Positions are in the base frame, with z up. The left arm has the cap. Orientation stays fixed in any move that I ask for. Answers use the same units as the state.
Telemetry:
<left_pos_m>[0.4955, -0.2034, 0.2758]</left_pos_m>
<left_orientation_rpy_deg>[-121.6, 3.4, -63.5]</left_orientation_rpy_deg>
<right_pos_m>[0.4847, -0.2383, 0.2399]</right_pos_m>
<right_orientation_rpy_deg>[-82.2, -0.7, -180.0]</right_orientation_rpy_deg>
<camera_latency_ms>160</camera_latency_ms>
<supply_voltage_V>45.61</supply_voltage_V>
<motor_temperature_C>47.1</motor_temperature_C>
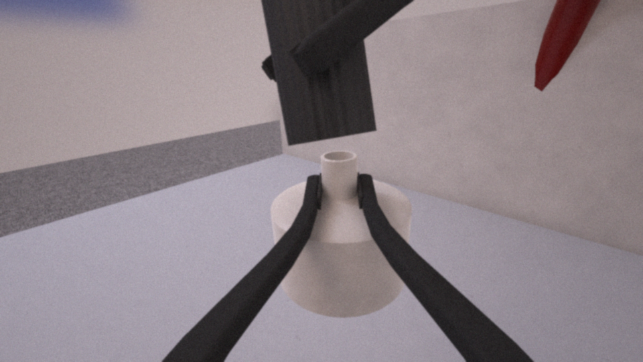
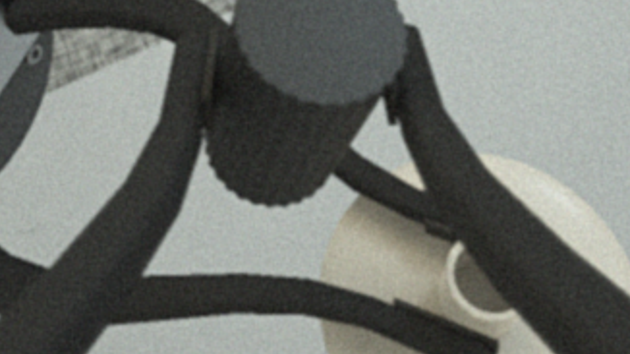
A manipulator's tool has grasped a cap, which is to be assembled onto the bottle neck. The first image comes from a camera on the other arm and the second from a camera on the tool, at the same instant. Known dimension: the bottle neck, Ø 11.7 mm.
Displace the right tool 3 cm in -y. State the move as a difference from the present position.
[0.0000, -0.0300, 0.0000]
